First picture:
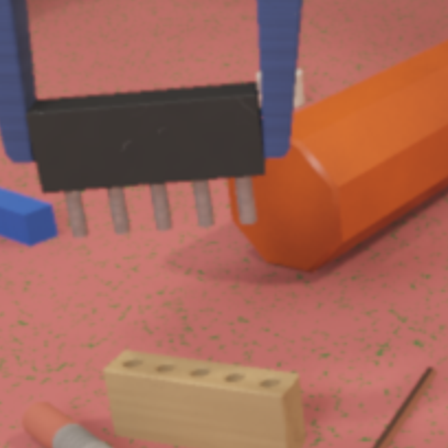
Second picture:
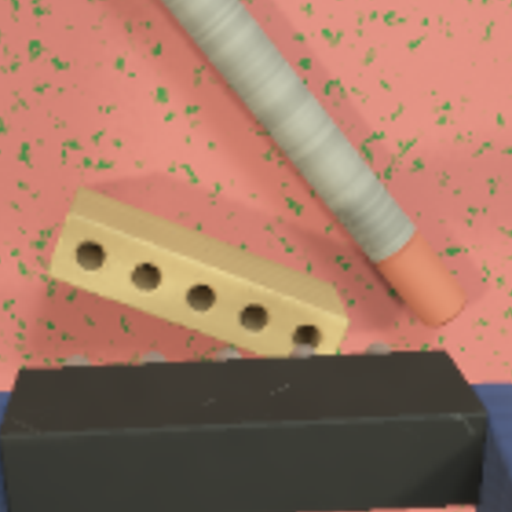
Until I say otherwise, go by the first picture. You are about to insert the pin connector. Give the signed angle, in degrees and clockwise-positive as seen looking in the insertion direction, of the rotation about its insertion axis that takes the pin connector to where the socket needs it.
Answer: +24°
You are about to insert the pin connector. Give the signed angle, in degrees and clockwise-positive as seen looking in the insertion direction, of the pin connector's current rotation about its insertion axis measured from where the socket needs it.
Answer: -24°
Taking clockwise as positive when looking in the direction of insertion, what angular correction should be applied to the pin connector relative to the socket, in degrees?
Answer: 24°
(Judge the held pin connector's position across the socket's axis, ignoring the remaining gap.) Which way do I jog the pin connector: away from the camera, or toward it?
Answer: away
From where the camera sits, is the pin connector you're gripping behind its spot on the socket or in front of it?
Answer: In front
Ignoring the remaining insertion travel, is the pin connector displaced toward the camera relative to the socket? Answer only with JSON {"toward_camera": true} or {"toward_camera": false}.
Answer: {"toward_camera": true}
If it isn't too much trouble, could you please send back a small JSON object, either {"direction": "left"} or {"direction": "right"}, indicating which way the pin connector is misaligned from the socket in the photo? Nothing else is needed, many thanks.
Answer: {"direction": "left"}
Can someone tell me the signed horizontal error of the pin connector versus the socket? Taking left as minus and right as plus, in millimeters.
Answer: -3 mm
